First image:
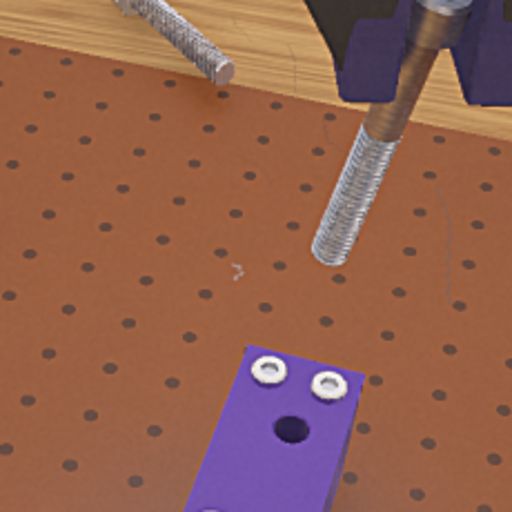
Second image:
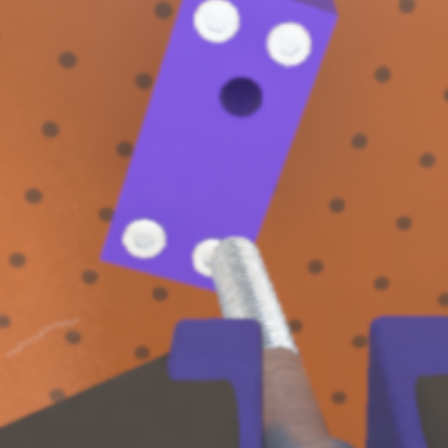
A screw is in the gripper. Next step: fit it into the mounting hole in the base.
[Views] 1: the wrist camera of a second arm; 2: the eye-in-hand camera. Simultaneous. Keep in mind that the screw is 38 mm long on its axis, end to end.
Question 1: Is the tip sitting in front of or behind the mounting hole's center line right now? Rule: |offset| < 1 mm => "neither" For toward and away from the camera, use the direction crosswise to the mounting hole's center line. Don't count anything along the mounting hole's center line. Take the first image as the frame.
In front
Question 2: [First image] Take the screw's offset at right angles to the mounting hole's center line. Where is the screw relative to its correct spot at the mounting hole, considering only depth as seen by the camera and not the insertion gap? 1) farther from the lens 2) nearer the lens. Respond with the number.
2
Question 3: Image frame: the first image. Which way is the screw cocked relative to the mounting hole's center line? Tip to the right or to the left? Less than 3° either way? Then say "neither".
Left
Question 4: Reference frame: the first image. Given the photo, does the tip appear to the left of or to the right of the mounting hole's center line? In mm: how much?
0.8 mm right
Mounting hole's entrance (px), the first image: (291, 428)
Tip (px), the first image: (328, 253)
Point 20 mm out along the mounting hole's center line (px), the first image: (307, 338)
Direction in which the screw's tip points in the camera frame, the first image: [-0.21, 0.53, 0.82]
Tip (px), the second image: (233, 258)
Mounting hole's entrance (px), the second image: (241, 98)
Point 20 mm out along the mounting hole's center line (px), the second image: (237, 152)
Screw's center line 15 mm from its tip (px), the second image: (261, 339)
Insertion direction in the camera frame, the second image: [-0.10, -0.33, 0.94]
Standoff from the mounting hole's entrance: 39.3 mm
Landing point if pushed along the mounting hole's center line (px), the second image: (241, 123)
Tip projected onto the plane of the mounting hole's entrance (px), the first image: (293, 446)
